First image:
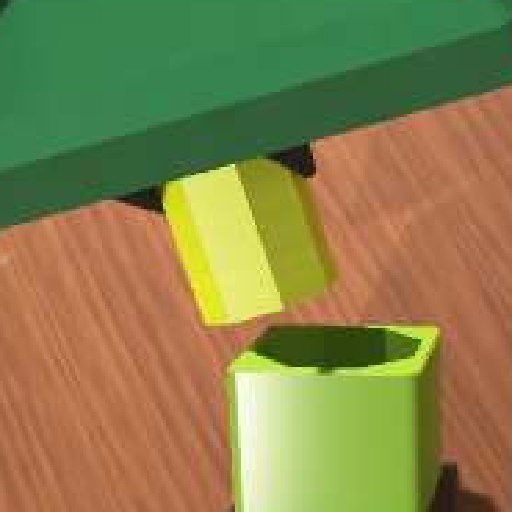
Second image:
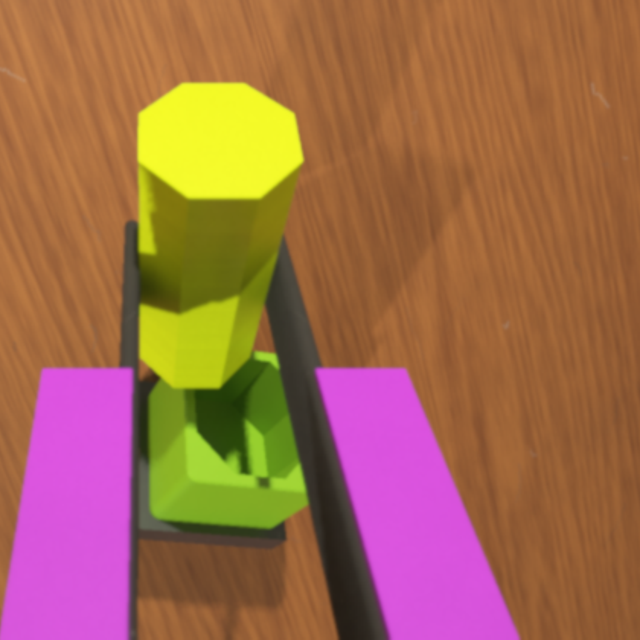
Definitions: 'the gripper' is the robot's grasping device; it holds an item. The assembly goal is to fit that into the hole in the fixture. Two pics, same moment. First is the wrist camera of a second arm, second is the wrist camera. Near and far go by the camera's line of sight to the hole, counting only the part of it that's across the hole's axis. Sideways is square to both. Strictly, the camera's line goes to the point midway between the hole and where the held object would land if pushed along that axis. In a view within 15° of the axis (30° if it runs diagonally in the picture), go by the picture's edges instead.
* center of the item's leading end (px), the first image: x=273, y=300
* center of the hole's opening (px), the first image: x=340, y=346
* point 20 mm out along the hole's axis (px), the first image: x=336, y=237
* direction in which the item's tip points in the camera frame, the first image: [0.27, 0.93, 0.26]
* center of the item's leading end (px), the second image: x=193, y=337
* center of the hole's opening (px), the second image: x=253, y=414
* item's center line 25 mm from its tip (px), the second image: x=201, y=278
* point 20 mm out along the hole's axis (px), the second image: x=292, y=375
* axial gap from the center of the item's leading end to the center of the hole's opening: 5.0 mm
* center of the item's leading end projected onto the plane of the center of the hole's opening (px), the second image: x=186, y=347
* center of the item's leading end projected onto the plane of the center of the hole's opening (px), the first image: x=274, y=325
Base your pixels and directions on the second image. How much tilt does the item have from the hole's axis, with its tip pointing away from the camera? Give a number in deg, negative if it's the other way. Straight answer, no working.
11
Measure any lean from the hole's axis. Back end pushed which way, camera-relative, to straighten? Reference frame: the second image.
Away from the camera.
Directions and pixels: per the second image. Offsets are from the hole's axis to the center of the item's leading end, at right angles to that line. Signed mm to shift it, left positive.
-21.4 mm
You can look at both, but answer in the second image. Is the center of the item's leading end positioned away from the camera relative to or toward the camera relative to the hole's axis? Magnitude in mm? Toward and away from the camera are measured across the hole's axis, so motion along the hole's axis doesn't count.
away, 1.7 mm
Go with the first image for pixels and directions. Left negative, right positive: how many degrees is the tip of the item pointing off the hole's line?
16°
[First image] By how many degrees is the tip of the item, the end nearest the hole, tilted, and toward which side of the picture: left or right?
16° to the right
